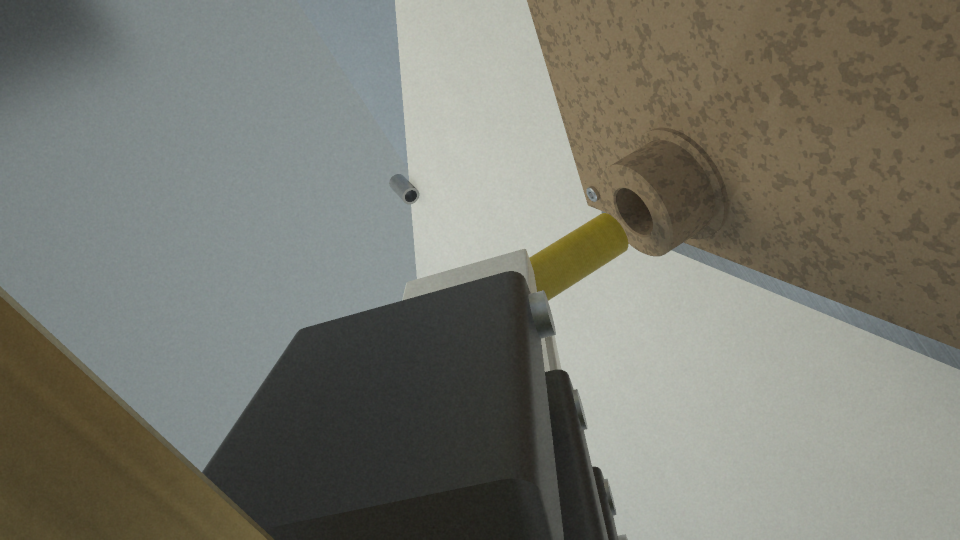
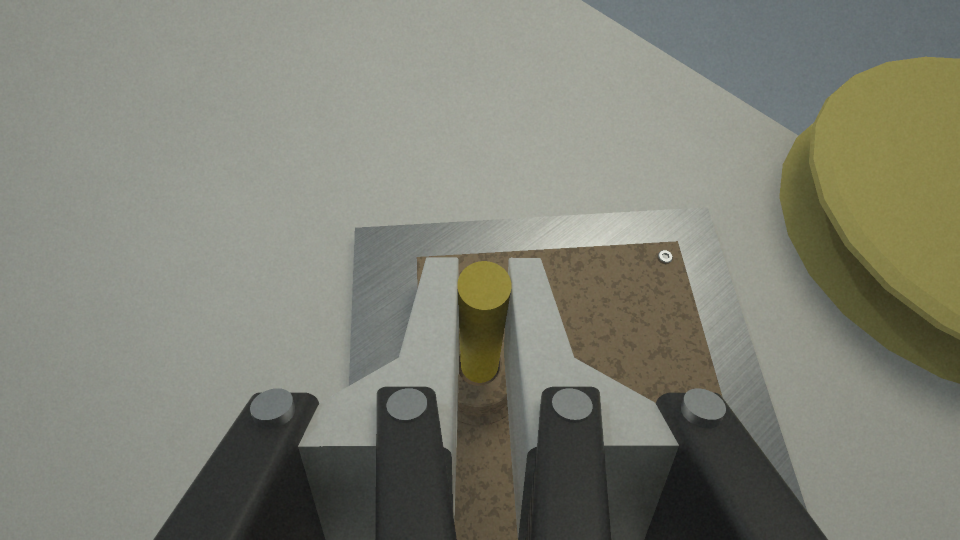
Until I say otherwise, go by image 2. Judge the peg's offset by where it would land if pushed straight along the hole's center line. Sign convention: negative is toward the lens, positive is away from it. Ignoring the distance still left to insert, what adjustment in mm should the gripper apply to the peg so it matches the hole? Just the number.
2.2
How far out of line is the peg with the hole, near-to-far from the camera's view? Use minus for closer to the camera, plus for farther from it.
-2.2 mm
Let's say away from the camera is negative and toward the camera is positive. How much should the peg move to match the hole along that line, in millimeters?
-2.2 mm
